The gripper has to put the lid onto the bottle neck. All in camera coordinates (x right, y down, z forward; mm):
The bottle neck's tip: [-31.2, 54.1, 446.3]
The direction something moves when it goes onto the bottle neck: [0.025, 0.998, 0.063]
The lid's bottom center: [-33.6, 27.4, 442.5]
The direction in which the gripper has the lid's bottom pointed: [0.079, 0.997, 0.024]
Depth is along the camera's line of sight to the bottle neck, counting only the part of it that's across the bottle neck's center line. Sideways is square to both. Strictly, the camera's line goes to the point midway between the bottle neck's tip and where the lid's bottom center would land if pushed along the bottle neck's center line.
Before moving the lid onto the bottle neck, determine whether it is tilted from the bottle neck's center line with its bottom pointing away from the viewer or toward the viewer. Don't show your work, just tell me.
Toward

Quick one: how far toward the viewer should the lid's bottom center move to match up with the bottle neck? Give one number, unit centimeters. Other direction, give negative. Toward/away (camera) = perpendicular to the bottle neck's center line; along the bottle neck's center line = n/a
-0.19

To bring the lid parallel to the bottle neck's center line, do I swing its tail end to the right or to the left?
Right

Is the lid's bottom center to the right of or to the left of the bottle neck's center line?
Left
